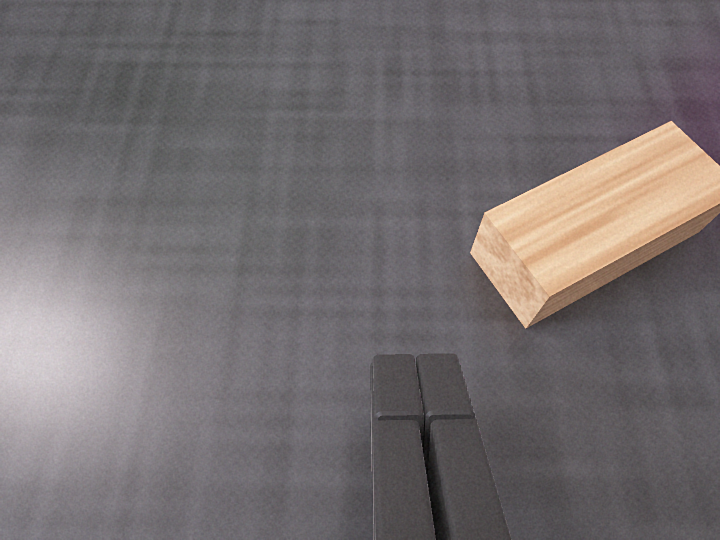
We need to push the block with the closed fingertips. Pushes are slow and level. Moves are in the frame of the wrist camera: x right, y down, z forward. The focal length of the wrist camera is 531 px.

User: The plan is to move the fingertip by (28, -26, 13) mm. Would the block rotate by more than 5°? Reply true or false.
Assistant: false

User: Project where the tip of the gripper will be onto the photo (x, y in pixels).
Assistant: (529, 273)
